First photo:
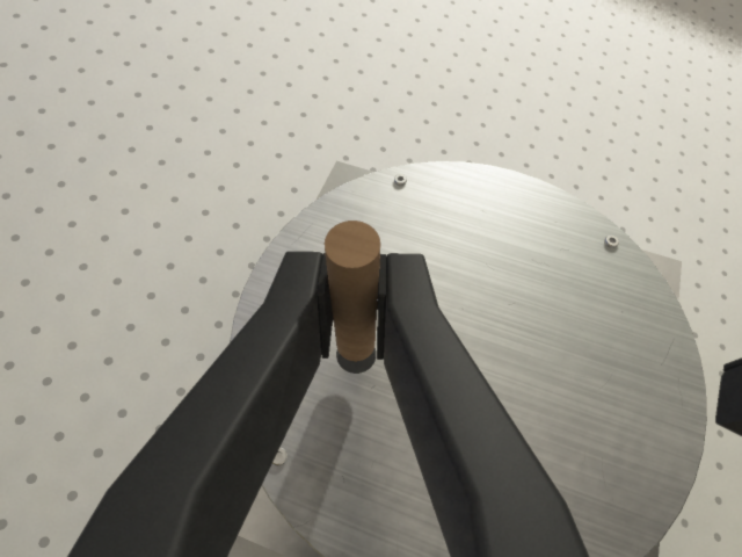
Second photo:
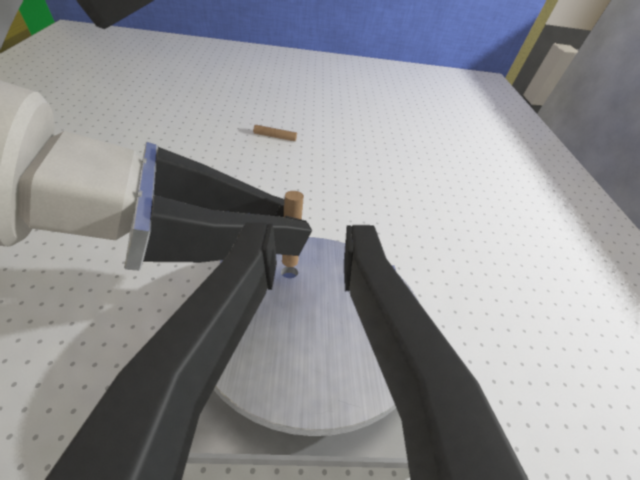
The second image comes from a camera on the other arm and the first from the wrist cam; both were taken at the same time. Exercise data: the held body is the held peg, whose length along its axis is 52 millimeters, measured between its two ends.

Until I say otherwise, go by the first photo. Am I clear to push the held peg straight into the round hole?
Yes. It's lined up and straight, so slide it straight in.
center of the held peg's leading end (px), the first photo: (355, 342)
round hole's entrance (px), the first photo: (356, 354)
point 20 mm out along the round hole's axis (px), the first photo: (355, 327)
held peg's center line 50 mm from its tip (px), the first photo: (352, 247)
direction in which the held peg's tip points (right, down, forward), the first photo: [-0.01, 0.49, 0.87]
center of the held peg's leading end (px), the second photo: (289, 261)
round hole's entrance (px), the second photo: (289, 272)
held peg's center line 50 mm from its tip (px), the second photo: (294, 197)
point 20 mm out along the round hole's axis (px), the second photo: (291, 250)
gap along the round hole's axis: 10.0 mm
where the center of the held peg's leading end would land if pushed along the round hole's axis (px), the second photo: (289, 272)
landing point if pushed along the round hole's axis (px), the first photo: (356, 355)
